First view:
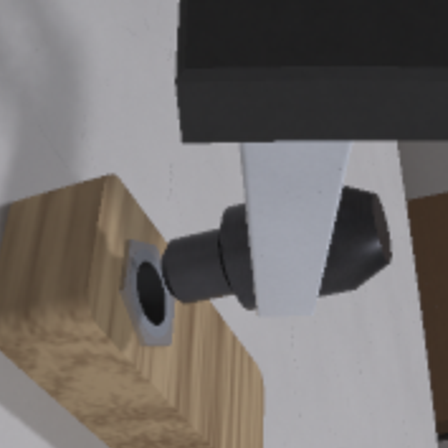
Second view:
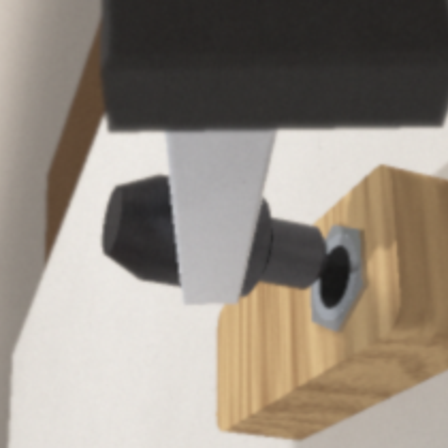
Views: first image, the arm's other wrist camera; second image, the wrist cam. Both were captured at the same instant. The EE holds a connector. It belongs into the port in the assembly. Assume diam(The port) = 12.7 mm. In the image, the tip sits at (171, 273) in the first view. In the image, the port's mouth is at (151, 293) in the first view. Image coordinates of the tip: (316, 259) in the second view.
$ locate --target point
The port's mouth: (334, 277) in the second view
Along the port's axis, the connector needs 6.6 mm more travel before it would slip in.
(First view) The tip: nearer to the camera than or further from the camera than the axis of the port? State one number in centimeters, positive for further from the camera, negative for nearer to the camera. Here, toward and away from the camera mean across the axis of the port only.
-0.41
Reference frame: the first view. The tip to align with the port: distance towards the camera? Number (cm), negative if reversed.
-0.41
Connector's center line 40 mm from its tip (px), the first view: (380, 228)
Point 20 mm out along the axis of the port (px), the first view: (248, 272)
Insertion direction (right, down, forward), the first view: [-0.94, 0.17, 0.30]
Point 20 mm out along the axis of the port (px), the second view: (241, 259)
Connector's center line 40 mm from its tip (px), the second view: (113, 220)
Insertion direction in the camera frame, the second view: [0.93, 0.15, 0.33]
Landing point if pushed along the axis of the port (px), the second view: (347, 265)
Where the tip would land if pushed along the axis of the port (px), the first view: (139, 280)
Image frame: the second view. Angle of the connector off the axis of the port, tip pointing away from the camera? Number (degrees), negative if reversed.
0
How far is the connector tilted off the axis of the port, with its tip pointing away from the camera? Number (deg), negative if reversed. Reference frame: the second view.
0
